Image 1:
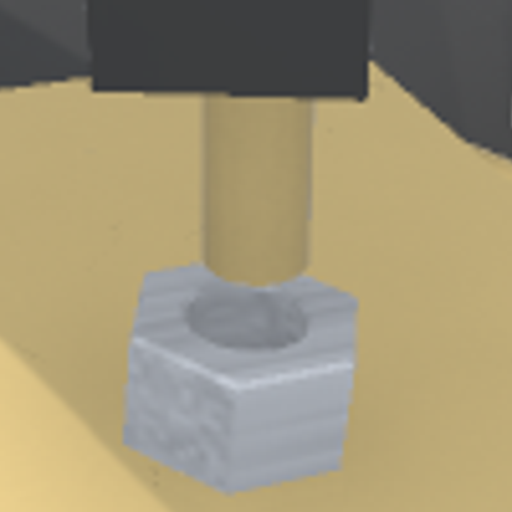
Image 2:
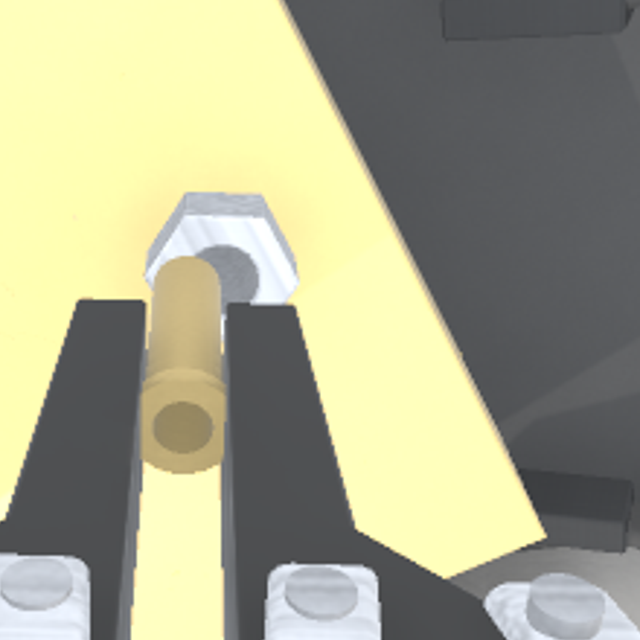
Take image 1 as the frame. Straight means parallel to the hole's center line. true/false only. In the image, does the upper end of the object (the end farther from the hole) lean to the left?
true

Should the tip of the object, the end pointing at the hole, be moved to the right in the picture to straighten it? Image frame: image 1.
No

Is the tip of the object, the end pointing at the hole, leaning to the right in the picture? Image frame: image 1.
Yes

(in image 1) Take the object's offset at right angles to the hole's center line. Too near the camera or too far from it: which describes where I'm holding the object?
Too far from it.

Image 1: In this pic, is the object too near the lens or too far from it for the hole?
Too far

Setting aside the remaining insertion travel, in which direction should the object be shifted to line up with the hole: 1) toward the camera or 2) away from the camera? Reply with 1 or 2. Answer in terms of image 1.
1
